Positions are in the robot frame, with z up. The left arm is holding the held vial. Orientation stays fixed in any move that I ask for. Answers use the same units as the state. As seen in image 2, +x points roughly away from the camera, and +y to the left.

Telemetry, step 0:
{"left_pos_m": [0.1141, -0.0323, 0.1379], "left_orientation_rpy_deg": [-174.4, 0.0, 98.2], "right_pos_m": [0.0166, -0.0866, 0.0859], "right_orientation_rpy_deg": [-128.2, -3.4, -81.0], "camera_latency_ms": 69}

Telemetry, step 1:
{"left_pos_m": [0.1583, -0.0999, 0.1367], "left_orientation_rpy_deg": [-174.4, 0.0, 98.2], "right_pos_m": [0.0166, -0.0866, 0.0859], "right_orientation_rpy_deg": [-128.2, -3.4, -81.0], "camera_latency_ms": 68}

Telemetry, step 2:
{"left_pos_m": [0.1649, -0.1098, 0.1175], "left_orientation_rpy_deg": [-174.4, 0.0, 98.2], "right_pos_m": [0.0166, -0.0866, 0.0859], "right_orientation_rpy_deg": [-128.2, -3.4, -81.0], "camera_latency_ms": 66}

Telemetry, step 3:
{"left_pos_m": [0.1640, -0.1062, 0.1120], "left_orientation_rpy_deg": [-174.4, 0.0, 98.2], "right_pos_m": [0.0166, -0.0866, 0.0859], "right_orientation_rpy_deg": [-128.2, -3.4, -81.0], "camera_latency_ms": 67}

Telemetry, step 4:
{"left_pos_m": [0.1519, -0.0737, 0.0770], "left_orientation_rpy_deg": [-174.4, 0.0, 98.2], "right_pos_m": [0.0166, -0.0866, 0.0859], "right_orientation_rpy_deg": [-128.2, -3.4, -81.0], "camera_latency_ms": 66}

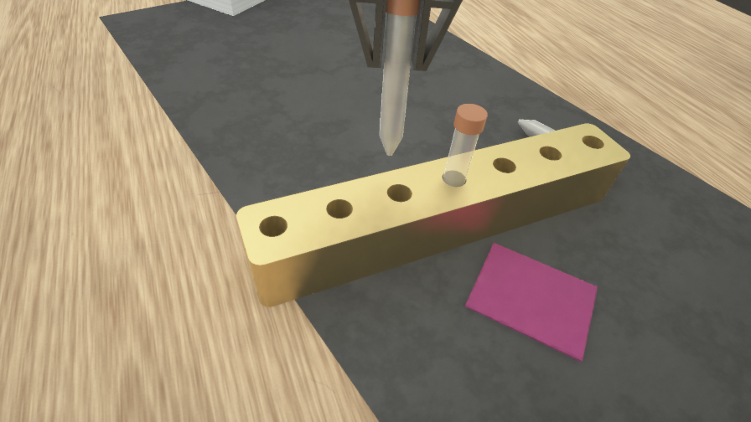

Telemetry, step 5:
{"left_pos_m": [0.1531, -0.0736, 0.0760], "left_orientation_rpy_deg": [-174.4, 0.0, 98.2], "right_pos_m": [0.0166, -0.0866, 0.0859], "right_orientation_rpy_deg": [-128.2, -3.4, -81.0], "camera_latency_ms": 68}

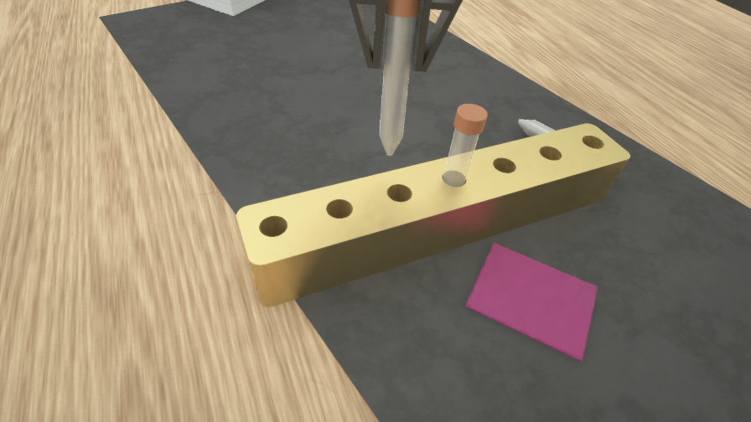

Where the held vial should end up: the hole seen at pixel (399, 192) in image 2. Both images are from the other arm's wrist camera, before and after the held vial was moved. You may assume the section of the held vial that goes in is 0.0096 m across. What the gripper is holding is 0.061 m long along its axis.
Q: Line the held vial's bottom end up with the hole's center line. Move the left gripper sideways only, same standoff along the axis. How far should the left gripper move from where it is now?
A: [-0.0113, -0.0068, 0.0000]

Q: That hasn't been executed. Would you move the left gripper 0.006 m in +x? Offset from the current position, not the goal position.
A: [0.0060, 0.0000, 0.0000]
